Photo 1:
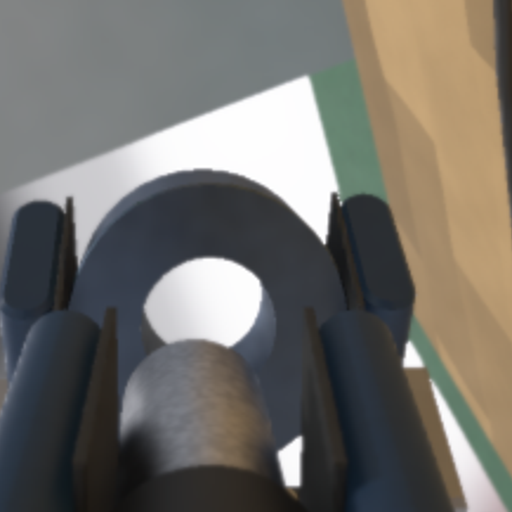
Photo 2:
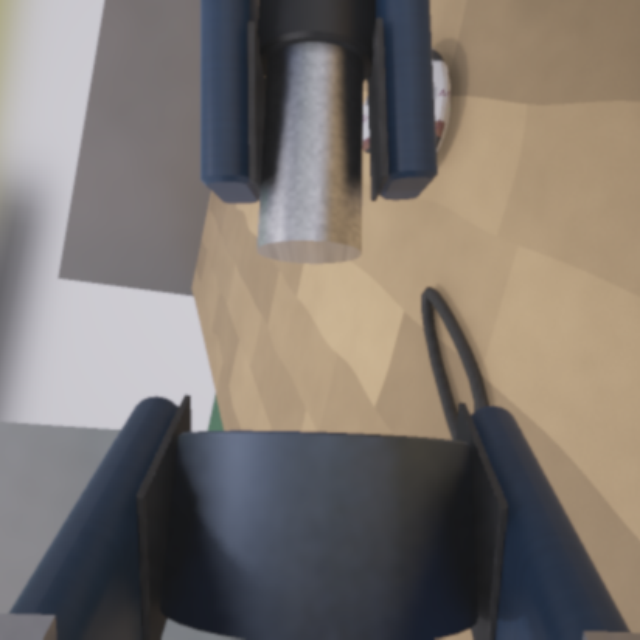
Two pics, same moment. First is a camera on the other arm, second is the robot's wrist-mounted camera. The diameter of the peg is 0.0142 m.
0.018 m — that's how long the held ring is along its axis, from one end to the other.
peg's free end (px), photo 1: [193, 408]
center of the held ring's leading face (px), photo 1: [208, 327]
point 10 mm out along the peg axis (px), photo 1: [190, 368]
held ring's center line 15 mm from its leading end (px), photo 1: [203, 299]
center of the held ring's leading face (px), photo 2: [324, 439]
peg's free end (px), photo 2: [309, 252]
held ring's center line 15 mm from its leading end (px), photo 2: [319, 575]
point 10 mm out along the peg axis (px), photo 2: [306, 327]
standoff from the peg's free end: 0.024 m
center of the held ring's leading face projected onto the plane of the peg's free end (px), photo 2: [329, 252]
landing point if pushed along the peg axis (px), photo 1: [220, 412]
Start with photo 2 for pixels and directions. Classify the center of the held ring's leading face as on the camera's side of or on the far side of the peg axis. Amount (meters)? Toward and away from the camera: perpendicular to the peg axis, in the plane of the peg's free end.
camera's side, 0.001 m
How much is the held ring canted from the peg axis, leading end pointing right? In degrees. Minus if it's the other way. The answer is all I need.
0
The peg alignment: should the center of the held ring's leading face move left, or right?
left
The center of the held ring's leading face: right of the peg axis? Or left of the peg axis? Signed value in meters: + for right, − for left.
0.003
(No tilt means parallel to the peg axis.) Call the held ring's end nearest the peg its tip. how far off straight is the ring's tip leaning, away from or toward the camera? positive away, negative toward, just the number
+5°
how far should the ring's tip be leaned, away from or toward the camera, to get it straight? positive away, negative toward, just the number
-5°
